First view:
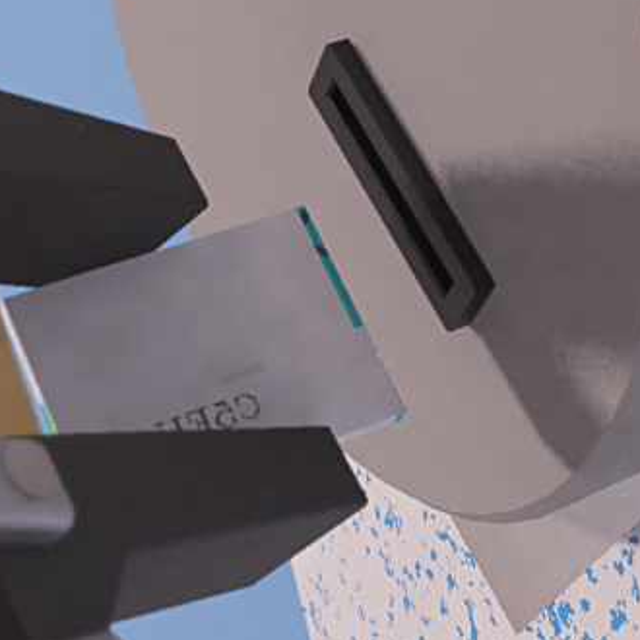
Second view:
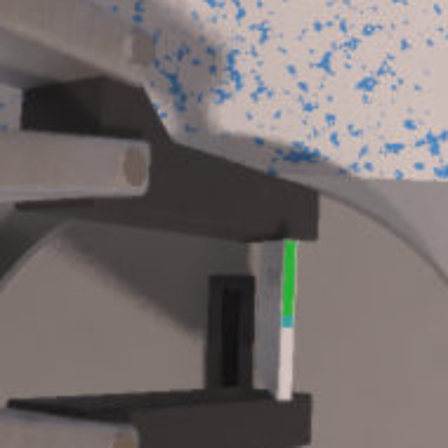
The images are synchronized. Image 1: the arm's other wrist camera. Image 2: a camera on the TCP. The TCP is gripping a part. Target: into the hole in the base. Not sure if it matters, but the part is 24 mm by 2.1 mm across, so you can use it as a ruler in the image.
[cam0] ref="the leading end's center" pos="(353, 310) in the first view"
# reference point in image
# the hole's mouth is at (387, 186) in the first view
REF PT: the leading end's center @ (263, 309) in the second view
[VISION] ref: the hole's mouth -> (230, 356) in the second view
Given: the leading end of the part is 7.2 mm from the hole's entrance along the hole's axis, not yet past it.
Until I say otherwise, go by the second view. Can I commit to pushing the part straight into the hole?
No. Swing the part's rear end 4° left and 3° up in the image, pivoting on its leading end. Shift the part 6.0 mm left and 8.8 mm down in the image. Then slide it straight in.

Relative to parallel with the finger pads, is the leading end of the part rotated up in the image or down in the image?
up

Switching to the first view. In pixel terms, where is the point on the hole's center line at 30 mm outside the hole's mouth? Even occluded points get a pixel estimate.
(113, 277)

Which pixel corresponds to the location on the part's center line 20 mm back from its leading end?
(165, 373)

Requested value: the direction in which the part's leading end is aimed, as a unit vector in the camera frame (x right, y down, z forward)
[0.89, -0.29, 0.36]

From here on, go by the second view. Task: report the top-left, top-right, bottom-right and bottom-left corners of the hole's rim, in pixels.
(224, 290), (239, 290), (236, 422), (221, 421)

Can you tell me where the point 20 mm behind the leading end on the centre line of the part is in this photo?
(277, 315)

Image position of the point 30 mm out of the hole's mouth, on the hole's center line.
(232, 364)

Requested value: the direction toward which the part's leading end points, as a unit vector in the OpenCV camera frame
[-0.20, -0.01, 0.98]

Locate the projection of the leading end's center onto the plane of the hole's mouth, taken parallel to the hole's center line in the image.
(262, 309)

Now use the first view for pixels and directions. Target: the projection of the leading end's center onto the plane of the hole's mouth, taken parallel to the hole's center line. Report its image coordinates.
(413, 288)

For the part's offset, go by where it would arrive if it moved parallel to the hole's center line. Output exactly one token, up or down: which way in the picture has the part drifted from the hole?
down

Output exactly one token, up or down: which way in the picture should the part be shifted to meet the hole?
up

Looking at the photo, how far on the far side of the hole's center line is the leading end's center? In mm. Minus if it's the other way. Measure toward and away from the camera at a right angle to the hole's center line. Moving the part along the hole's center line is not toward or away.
1.8

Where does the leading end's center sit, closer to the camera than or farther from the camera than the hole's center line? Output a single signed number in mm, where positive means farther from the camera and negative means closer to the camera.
1.8
